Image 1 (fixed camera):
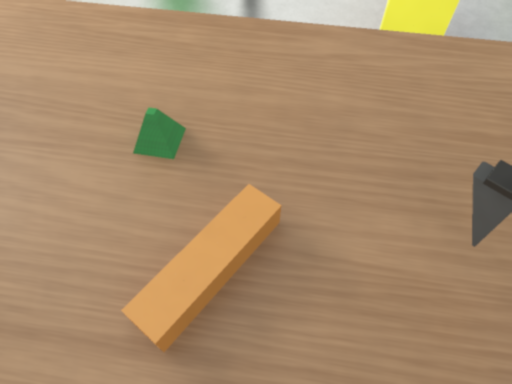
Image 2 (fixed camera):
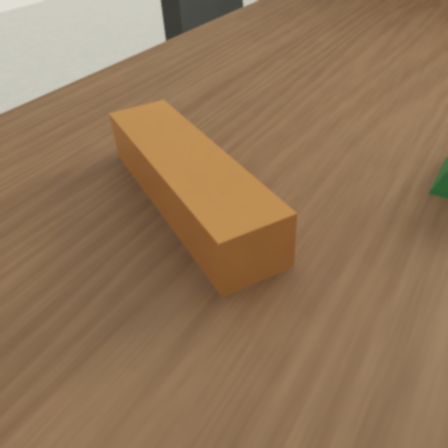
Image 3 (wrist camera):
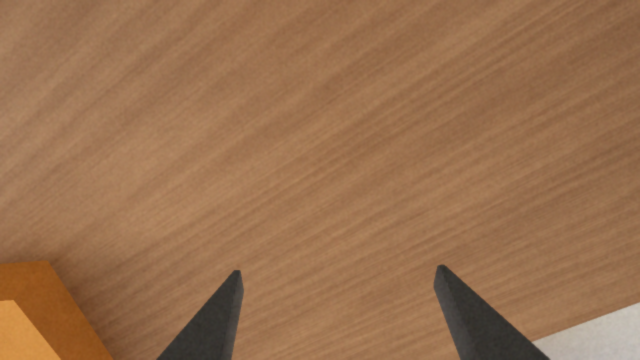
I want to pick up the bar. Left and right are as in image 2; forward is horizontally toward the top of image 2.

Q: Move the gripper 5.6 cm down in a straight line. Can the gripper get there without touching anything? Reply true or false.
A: true
